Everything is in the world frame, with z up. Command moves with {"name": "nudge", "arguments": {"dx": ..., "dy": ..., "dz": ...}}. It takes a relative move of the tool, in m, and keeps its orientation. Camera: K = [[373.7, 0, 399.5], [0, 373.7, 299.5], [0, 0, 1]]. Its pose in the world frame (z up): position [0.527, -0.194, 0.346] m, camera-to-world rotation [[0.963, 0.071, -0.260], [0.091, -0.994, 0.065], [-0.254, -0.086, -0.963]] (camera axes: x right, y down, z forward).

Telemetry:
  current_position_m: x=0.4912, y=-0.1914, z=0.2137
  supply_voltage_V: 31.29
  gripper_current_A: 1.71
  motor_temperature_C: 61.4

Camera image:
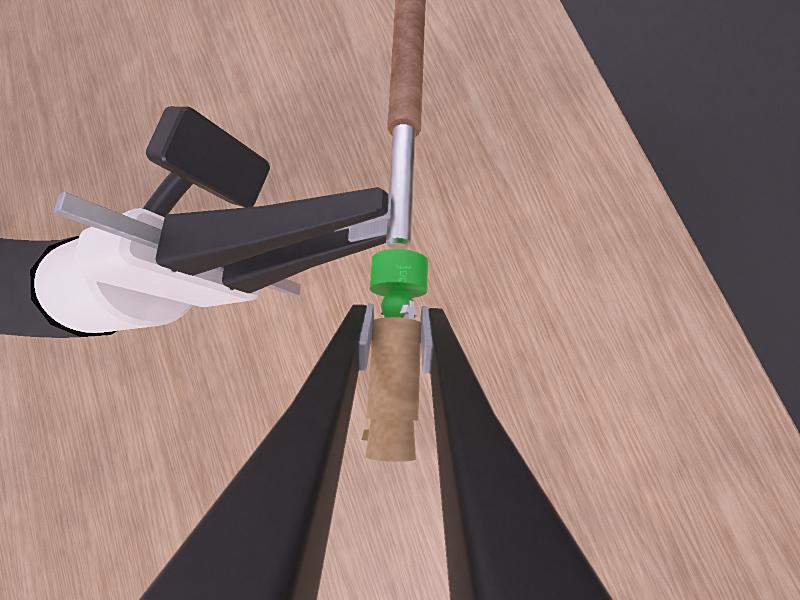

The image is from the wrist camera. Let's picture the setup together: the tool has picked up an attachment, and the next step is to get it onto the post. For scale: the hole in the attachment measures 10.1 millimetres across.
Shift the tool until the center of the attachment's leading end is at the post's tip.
{"name": "nudge", "arguments": {"dx": -0.0023, "dy": 0.0058, "dz": -0.0043}}

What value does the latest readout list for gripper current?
1.71 A
